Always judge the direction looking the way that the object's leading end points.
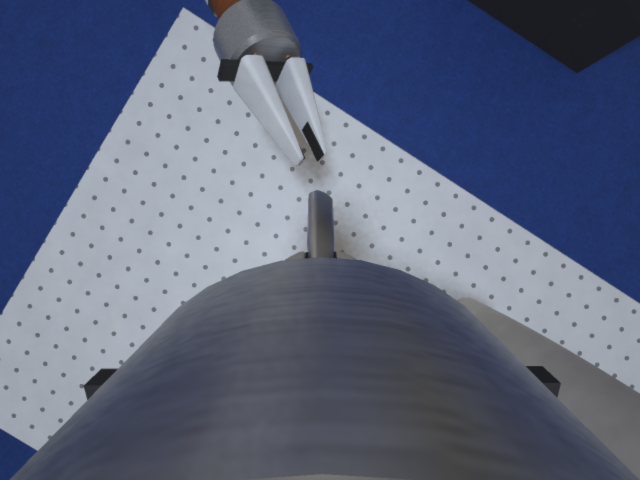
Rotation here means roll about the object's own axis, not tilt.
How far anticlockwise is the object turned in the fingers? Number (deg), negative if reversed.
-28.9
